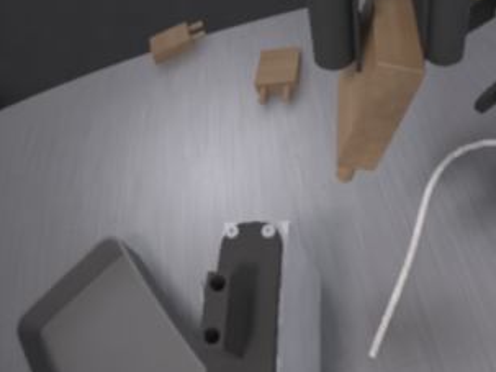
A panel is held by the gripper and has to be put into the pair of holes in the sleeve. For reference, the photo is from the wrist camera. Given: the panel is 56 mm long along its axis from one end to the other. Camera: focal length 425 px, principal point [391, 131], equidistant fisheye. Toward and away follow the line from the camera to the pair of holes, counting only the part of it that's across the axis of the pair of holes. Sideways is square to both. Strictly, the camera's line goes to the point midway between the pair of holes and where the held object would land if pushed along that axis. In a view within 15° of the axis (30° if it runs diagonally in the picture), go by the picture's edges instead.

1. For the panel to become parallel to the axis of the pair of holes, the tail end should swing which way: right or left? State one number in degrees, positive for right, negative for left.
-17
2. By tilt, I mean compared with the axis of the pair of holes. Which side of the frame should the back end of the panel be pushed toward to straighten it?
Left
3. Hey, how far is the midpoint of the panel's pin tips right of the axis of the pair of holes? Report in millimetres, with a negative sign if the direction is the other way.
66.4
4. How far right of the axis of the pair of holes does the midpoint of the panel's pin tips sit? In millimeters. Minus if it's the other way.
66.4
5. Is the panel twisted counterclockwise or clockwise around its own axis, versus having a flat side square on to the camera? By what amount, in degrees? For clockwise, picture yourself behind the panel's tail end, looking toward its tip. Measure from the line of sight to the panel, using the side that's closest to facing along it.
Counterclockwise, 18 deg
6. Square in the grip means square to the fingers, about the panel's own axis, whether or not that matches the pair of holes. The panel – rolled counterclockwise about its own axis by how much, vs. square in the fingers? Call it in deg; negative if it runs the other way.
0
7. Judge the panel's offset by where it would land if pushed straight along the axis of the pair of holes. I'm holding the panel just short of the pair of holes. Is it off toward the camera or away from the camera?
It's off away from the camera.
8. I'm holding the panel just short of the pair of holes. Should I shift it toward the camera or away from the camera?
I should shift it toward the camera.
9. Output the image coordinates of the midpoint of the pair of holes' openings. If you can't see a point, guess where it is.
[214, 309]
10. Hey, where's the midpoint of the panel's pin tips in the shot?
[343, 152]
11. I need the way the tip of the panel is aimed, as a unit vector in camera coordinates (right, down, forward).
[-0.31, 0.61, 0.73]
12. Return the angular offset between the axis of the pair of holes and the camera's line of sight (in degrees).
29 deg
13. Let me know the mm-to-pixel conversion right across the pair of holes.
2.7
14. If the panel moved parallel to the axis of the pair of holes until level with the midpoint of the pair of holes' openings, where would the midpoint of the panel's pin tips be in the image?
[350, 182]
